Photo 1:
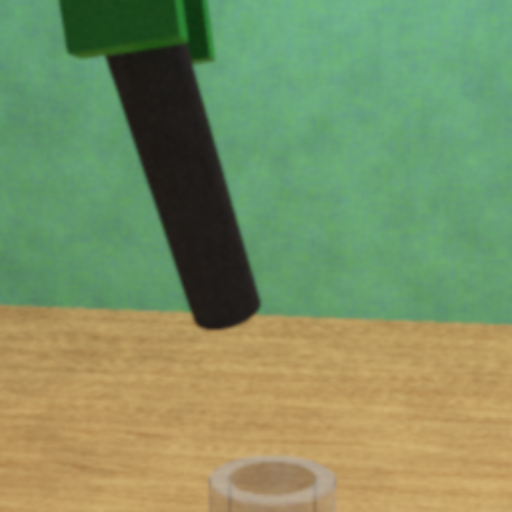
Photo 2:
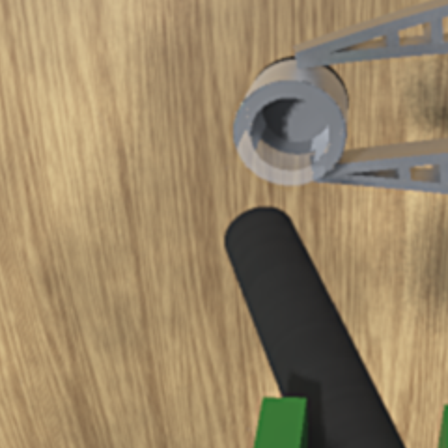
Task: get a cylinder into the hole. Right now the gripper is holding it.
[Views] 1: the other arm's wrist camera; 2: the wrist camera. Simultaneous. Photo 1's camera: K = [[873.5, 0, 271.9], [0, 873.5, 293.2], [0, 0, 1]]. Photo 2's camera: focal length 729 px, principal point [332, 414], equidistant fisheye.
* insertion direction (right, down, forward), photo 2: [0.04, -0.64, 0.76]
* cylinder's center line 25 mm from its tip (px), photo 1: [191, 195]
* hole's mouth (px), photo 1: [272, 477]
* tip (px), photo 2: [259, 236]
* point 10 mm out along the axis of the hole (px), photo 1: [272, 429]
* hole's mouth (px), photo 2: [289, 134]
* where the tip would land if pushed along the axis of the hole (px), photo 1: [228, 469]
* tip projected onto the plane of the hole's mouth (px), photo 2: [277, 173]
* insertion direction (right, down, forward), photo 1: [0.00, 0.98, 0.18]
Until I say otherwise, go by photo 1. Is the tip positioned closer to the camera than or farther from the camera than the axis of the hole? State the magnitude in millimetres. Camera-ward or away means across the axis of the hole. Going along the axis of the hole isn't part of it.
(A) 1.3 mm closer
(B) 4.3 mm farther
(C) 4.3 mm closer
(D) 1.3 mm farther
B
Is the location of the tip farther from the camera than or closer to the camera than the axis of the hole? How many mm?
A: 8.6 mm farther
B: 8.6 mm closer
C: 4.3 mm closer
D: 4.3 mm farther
D
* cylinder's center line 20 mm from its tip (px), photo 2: [289, 305]
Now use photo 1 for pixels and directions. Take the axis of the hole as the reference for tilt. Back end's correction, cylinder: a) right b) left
a
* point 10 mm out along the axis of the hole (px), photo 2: [285, 149]
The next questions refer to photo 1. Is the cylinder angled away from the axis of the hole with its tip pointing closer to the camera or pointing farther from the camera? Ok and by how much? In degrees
20° farther
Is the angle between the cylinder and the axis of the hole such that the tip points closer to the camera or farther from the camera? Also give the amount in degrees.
20° farther
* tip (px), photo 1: [227, 310]
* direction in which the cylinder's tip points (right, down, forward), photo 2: [-0.32, -0.74, 0.58]
